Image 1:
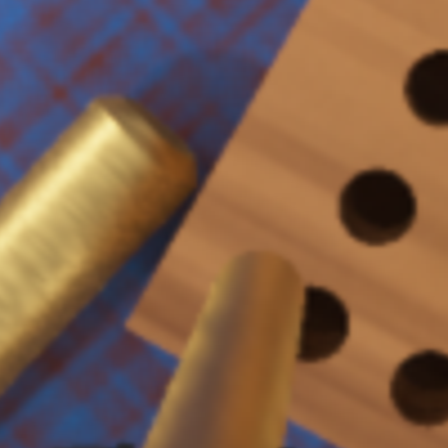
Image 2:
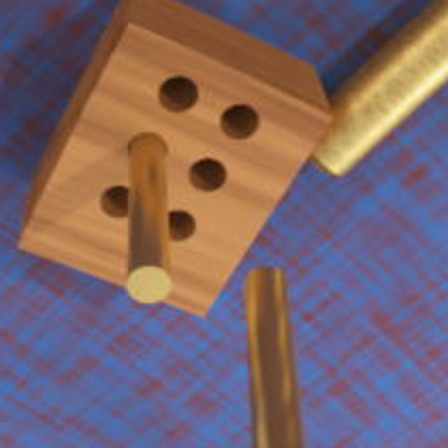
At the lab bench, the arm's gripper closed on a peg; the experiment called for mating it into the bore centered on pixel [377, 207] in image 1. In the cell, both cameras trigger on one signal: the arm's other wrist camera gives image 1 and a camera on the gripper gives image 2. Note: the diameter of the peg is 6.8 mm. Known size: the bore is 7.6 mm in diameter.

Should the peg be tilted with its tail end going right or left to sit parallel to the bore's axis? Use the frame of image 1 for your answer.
left

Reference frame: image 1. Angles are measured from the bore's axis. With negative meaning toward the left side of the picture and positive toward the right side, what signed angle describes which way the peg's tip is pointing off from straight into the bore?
-3°

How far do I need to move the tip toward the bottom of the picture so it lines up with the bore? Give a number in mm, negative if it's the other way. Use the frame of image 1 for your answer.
-3

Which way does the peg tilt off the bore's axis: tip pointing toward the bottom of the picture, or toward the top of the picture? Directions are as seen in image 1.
up

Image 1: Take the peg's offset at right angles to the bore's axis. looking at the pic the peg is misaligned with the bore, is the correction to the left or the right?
to the right
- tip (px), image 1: [258, 294]
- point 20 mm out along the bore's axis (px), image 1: [367, 223]
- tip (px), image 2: [265, 284]
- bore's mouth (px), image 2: [207, 175]
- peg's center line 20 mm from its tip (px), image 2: [271, 357]
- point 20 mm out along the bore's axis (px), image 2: [213, 226]
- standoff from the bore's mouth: 45 mm
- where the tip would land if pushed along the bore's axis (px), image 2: [242, 158]
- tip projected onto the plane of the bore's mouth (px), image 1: [305, 243]

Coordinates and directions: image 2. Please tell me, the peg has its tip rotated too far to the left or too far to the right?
Too far to the right.

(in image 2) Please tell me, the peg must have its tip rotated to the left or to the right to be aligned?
To the left.
